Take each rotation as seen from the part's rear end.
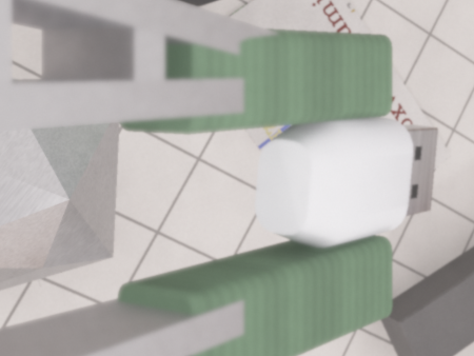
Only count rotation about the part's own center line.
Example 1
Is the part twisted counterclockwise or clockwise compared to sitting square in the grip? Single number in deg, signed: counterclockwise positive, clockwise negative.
-5.1
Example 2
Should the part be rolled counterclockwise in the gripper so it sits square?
yes
